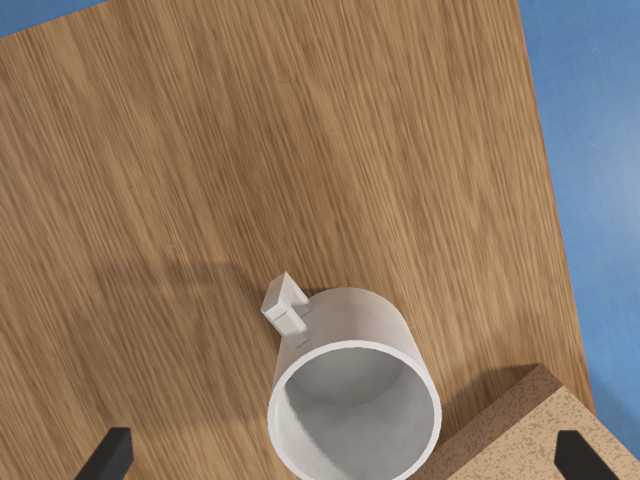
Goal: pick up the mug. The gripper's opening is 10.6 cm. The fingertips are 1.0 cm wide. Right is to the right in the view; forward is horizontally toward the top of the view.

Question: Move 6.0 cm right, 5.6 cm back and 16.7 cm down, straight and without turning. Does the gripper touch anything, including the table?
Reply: Yes

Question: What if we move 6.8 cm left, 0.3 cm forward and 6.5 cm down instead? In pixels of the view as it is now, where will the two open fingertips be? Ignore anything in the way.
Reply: (27, 326) and (297, 327)
